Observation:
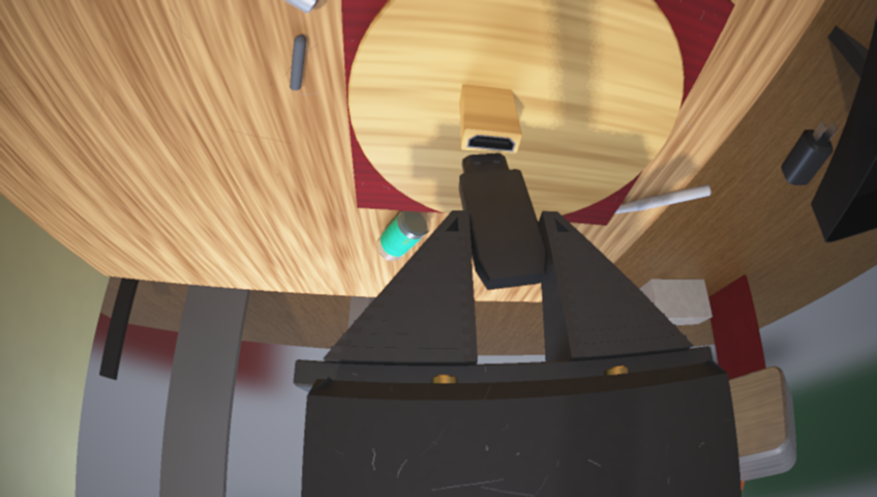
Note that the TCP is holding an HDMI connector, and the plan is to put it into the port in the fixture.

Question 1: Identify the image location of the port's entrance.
[491, 142]

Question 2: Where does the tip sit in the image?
[483, 158]

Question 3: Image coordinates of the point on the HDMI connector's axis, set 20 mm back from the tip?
[497, 207]

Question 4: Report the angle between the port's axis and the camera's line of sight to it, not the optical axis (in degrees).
42

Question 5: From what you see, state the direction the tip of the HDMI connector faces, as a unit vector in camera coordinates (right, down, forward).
[-0.12, -0.84, 0.52]

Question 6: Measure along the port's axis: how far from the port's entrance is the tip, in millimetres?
2.2 mm

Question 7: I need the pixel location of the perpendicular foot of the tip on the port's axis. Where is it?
[492, 147]

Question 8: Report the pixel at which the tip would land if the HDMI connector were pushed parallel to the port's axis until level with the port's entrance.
[483, 153]

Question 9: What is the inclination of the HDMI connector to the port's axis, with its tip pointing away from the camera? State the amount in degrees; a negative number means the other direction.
-3

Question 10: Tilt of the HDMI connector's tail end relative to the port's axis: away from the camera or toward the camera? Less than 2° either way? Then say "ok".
away

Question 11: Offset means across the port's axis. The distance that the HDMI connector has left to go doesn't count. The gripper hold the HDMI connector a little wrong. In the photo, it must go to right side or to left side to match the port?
Right side

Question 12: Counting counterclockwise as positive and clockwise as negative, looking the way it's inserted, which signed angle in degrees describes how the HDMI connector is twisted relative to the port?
5°

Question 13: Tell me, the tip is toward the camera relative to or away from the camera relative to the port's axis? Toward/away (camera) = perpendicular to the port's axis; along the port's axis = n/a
away
